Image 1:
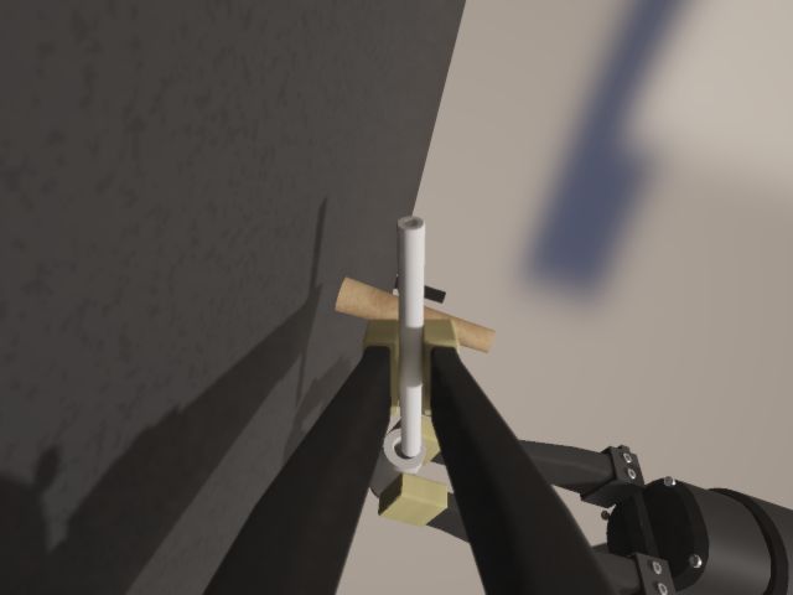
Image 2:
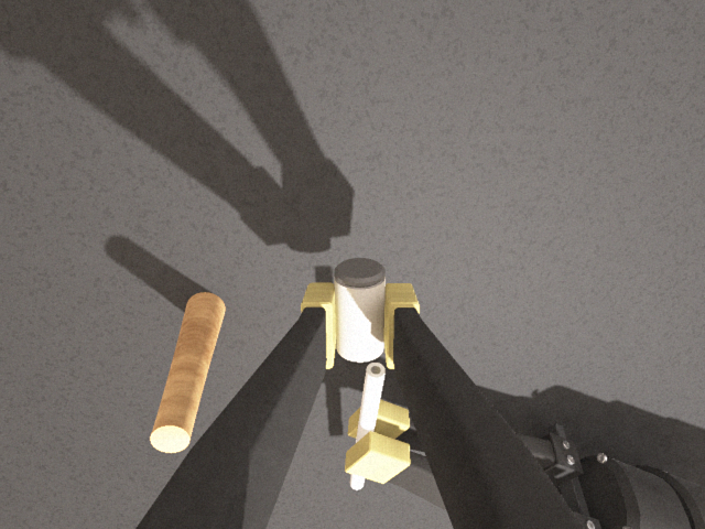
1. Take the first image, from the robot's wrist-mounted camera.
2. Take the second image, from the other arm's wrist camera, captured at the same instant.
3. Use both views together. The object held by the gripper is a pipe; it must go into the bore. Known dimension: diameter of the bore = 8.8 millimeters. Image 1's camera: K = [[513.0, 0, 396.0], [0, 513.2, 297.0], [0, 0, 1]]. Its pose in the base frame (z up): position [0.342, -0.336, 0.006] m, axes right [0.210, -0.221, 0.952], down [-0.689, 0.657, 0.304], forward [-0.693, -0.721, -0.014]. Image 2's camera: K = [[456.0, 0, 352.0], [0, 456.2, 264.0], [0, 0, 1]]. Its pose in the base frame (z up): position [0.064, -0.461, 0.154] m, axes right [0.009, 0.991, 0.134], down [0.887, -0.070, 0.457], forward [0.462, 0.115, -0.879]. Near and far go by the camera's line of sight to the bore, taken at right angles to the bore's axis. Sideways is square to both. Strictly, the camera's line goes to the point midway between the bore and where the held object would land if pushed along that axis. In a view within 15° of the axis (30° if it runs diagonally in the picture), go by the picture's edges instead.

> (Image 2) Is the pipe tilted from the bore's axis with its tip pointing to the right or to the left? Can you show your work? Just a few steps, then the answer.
Tip at (375, 370)
50 mm back along its center line: (364, 438)
If it were straight, that would be at (374, 464)
The difference has a component of 10.1 px to the left
At about 2.34 px/mm, that's 10.1 / 2.34 = 4.3 mm
Its rear end leans asin(4.3 / 50) = 5° that way, so its tip points to the right
=> Right
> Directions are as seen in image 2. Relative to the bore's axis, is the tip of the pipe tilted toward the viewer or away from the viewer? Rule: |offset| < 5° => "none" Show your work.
Tip at (375, 370)
50 mm back along its center line: (364, 438)
If it were straight, that would be at (374, 464)
The difference has a component of 23.4 px away from the viewer
At about 1.9 px/mm, that's 23.4 / 1.9 = 12.3 mm
Its rear end leans asin(12.3 / 50) = 14° that way, so its tip points toward the viewer
=> Toward
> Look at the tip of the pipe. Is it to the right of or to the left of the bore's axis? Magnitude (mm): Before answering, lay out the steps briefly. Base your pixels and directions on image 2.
Tip at (375, 370), bore at (360, 346)
Gap along the axis ≈ 10.6 mm
Pushed straight in, it lands at (376, 346)
Its miss has a component of 16.1 px to the right
Scale that way ≈ 2.8 px/mm
Offset = 16.1 / 2.8 = 5.8 mm
=> Right, 5.8 mm
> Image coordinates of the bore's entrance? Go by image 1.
(405, 448)
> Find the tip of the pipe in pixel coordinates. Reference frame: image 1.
(410, 448)
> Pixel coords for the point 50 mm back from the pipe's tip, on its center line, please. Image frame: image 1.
(410, 351)
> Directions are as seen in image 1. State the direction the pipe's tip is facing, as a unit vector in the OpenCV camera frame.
[0.02, 0.77, 0.64]
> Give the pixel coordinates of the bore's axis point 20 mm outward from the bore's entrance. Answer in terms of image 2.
(360, 389)
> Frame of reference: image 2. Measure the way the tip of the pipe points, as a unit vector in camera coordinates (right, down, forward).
[0.07, -0.75, -0.66]
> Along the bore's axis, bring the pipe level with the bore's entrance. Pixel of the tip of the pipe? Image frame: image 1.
(403, 461)
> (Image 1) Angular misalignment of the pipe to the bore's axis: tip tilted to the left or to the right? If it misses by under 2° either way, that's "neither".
Right
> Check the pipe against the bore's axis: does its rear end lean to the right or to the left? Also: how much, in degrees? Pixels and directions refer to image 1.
Left, 15°
